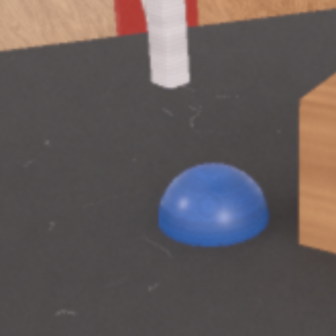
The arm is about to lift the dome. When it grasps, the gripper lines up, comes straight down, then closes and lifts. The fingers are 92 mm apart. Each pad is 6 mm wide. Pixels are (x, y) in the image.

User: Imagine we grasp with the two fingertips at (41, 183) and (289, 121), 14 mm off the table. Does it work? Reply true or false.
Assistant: false
